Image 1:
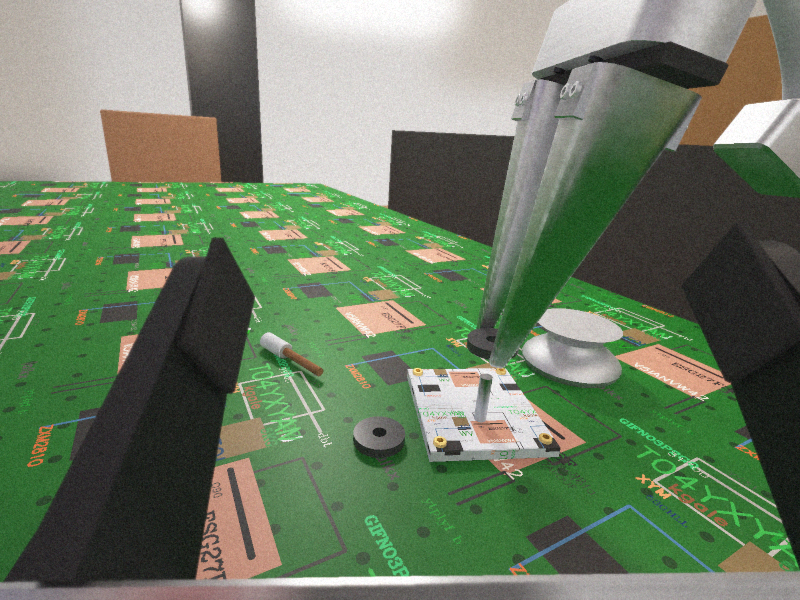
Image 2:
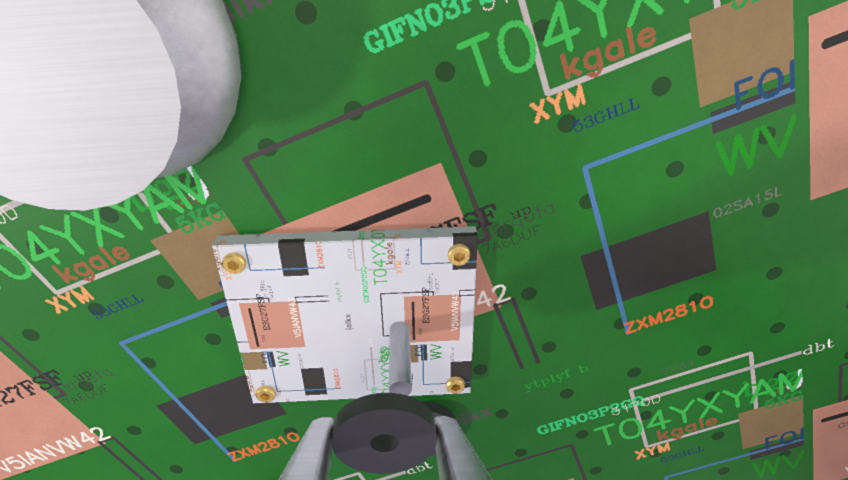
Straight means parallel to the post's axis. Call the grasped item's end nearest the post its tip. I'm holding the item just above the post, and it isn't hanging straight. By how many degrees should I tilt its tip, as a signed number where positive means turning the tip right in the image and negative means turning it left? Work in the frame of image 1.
-2°

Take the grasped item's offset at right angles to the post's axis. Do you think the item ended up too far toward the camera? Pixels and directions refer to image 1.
No

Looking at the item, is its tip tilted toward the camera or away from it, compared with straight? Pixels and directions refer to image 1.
away

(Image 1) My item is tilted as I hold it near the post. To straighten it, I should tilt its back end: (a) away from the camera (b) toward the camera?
a

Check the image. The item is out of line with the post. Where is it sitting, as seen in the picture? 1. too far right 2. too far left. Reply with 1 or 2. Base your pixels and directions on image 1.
1

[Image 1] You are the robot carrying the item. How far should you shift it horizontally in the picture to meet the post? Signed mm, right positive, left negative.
-0.7 mm

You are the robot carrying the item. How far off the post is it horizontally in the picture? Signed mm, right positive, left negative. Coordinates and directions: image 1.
+0.7 mm
